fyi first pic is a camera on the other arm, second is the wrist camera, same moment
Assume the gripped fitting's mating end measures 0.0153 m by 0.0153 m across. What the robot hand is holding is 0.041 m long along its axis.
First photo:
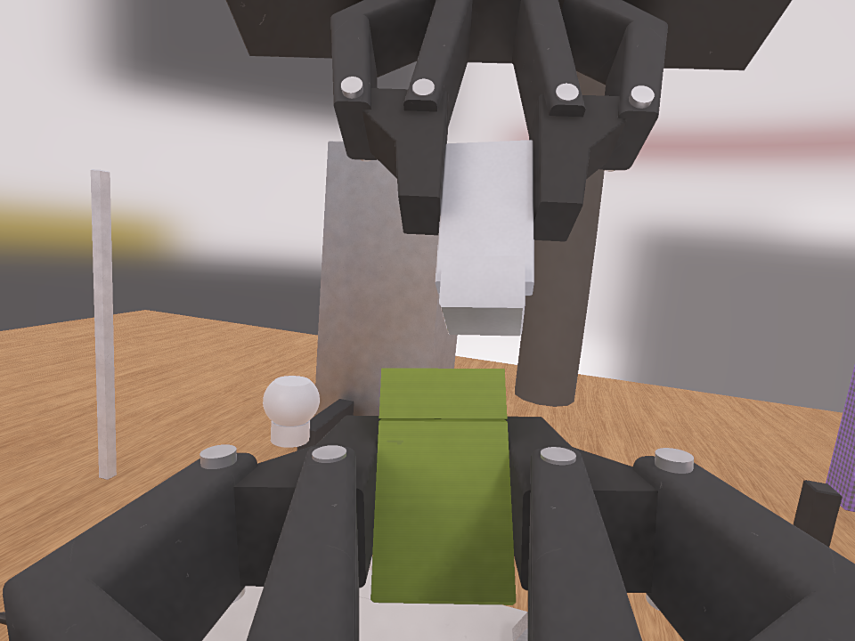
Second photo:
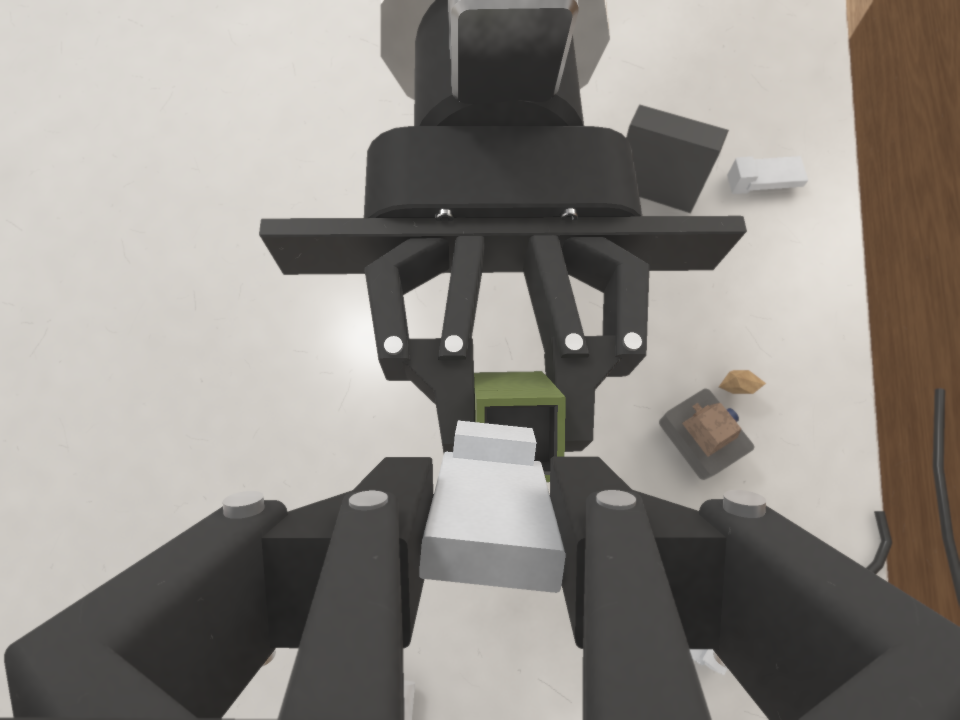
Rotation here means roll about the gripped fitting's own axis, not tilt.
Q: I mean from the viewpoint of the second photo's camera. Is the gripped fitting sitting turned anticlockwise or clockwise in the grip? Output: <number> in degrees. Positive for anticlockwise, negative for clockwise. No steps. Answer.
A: -6
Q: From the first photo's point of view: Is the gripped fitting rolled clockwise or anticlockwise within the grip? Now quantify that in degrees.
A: 6° anticlockwise
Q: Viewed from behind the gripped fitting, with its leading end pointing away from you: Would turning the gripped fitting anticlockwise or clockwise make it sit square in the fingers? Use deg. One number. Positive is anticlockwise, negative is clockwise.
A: 6
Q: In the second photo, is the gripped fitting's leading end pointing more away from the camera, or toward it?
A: Away
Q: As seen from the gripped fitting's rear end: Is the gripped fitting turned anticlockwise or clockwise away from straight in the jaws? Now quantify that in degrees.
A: 6° clockwise
